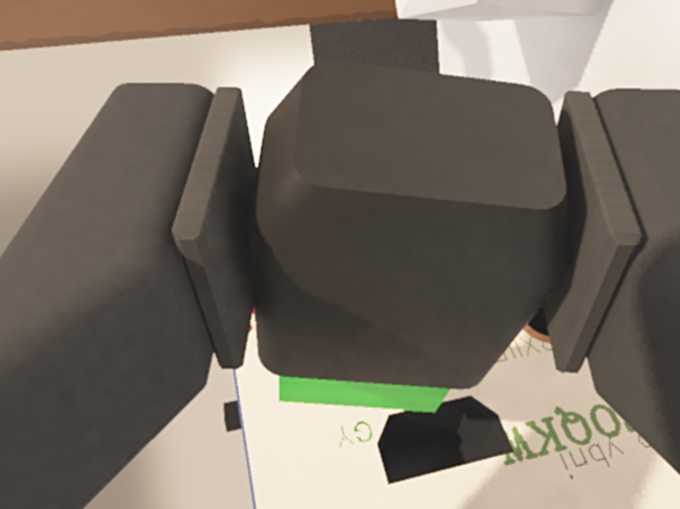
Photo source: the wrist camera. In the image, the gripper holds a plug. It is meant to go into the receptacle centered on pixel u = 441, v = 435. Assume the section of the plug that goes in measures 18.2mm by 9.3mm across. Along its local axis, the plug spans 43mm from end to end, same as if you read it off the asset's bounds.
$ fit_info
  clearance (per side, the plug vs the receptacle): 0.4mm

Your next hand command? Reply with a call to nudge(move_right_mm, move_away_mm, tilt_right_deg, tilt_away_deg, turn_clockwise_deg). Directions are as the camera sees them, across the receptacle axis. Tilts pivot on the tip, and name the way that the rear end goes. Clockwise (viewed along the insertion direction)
nudge(12.3, 3.2, -6, 8, -16)
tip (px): (359, 369)
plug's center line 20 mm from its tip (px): (382, 294)
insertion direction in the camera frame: [-0.07, 0.64, 0.76]
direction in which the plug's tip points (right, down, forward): [-0.14, 0.52, 0.84]
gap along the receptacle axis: 19 mm
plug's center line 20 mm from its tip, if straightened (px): (367, 266)
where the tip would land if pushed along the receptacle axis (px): (353, 436)
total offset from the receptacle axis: 13 mm
